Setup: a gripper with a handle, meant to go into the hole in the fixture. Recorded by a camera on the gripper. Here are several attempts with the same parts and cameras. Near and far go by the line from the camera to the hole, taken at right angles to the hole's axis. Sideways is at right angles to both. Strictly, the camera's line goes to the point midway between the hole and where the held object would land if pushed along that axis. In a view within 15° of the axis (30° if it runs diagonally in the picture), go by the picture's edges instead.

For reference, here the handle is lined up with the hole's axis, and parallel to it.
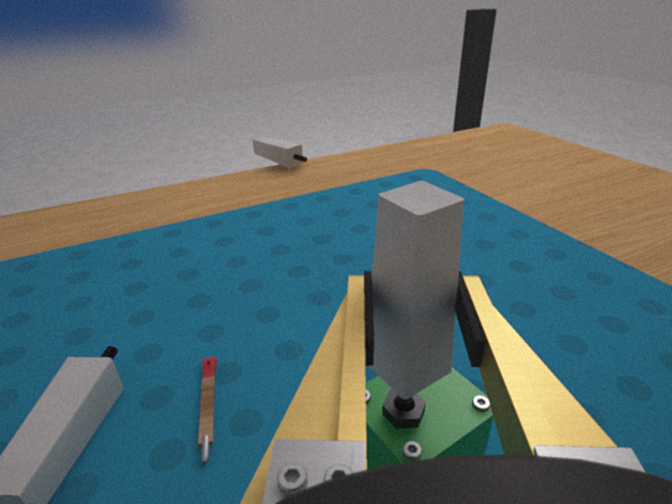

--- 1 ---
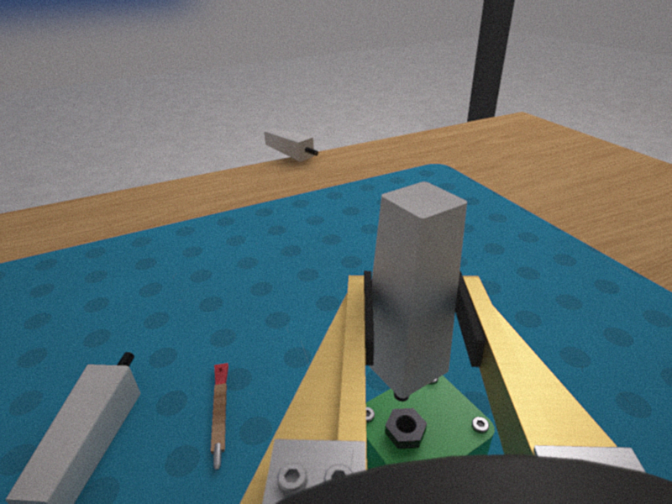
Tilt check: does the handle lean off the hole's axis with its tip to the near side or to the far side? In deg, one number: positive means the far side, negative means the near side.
-2

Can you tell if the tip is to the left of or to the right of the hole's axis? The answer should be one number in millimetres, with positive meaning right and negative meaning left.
-3
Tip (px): (401, 395)
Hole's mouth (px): (406, 424)
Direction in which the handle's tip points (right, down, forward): [0.00, 0.84, 0.54]

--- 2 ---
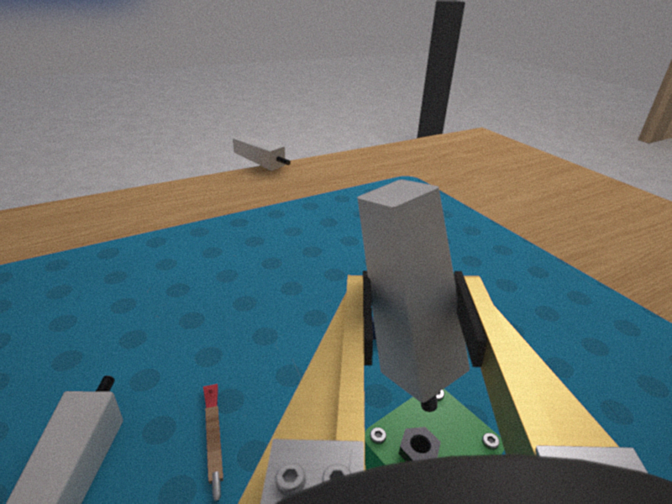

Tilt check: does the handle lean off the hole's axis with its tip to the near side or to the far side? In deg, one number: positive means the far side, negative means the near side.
-3

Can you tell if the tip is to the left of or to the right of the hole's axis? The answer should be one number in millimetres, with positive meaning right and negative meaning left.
0
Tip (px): (429, 406)
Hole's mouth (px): (420, 443)
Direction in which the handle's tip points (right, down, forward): [0.20, 0.89, 0.41]

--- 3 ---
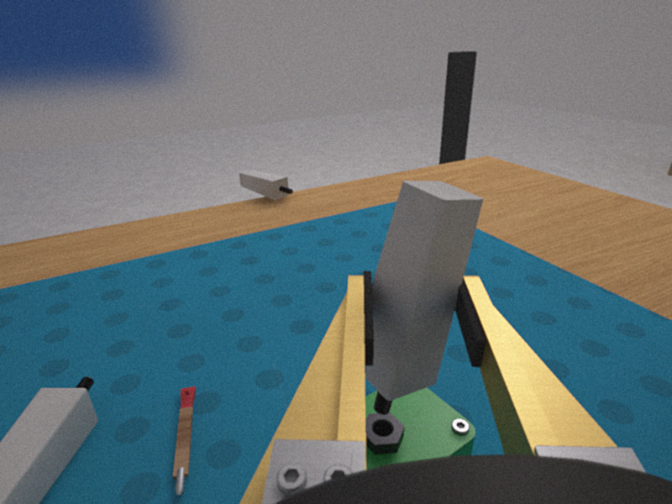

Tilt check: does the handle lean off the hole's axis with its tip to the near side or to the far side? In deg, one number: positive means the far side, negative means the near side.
-5

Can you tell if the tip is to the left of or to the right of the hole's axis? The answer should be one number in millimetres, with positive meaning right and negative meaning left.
-1
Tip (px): (381, 409)
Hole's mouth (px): (382, 427)
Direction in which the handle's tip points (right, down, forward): [-0.18, 0.91, 0.38]
